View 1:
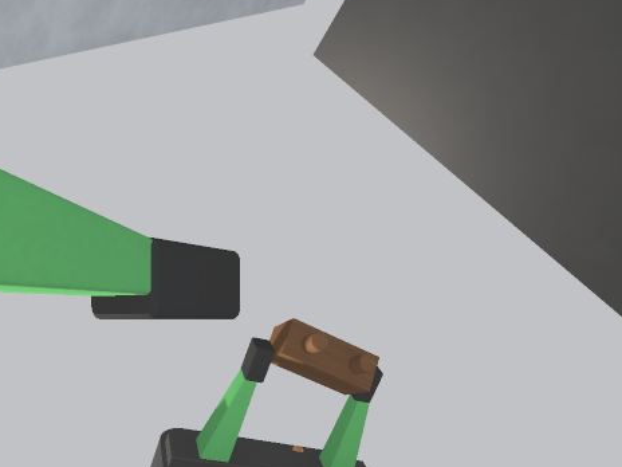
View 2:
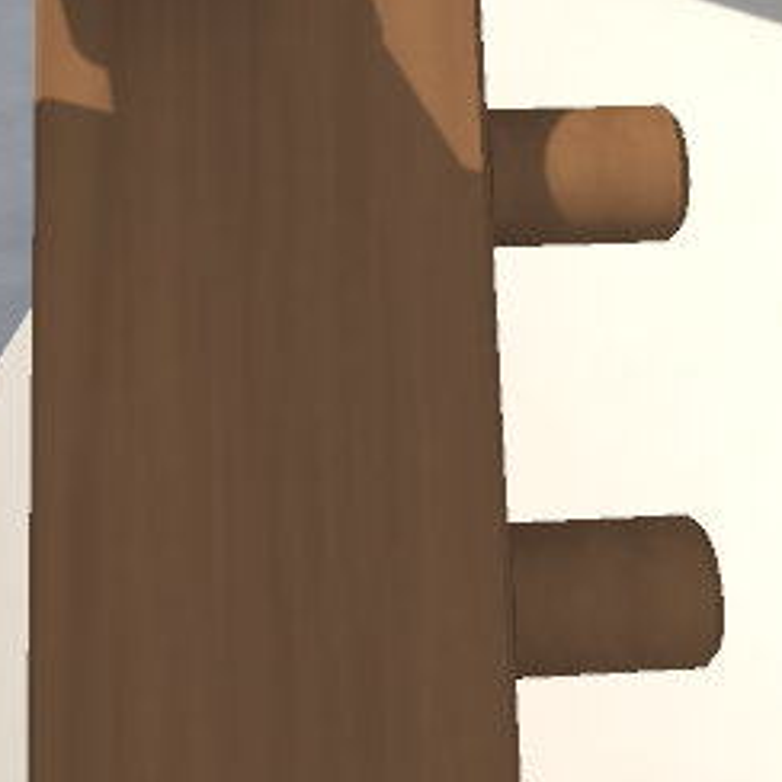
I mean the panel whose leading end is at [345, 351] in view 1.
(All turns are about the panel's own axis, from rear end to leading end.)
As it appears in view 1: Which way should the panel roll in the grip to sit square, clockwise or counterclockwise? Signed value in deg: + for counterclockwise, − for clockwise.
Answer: 12
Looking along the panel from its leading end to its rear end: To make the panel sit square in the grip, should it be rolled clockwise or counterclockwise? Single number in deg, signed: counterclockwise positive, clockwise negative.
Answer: 12
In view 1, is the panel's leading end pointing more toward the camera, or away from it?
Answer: toward
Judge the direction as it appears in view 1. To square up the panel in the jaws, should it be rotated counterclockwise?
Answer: yes
